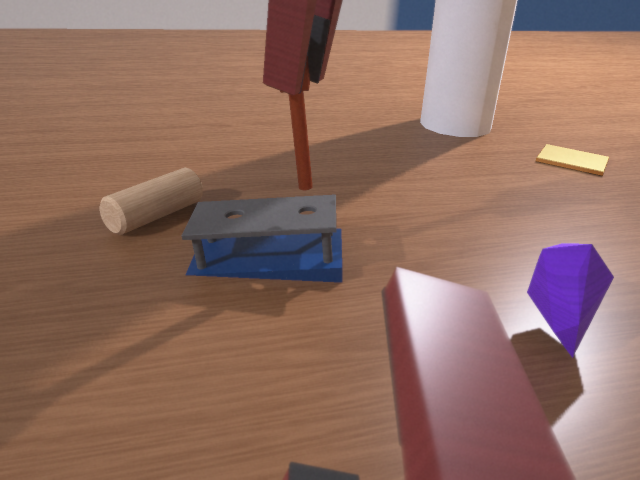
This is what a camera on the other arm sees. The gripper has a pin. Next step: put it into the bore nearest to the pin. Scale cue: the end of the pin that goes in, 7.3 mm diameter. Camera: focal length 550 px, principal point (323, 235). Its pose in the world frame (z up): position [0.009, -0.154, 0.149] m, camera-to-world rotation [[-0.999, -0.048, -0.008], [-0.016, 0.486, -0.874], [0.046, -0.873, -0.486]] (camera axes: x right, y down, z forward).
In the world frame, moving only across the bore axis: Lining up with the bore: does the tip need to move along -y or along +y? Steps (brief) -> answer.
Move right ≈ -0.4 mm, along [-0.99, -0.08, 0.11]
Move farther from the camera ≈ 3.3 mm, along [0.08, -1.00, -0.01]
y: -0.4 × -0.08 + 3.3 × -1.0 = -3.3 mm
Answer: -y

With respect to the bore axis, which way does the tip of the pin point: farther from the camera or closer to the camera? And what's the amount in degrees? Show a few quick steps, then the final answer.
Tip at (305, 187)
30 mm back along its center line: (300, 131)
If it were straight, that would be at (300, 131)
The difference has a component of 0.4 px closer to the camera
At about 0.64 px/mm, that's 0.4 / 0.64 = 0.6 mm
Its rear end leans asin(0.6 / 30) = 1° that way, so its tip points farther from the camera
Answer: 1° farther

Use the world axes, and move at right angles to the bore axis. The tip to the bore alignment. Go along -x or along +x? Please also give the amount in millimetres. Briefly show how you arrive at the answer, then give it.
Move right ≈ -0.4 mm, along [-0.99, -0.08, 0.11]
Move farther from the camera ≈ 3.3 mm, along [0.08, -1.00, -0.01]
x: -0.4 × -0.99 + 3.3 × 0.08 = 0.7 mm
Answer: 0.7 mm +x

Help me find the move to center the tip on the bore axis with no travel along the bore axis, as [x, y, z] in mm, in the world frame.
[0.7, -3.2, -0.1]

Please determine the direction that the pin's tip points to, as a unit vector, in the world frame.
[-0.12, -0.02, -0.99]
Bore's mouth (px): (306, 210)
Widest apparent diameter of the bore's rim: 18 px
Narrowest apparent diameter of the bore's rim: 8 px
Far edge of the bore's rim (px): (306, 206)
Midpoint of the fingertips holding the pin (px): (294, 82)
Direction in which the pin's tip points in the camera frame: [0.08, 0.86, 0.50]
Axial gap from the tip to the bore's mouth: 14.7 mm
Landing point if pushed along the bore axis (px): (308, 212)
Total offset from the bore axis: 3.3 mm
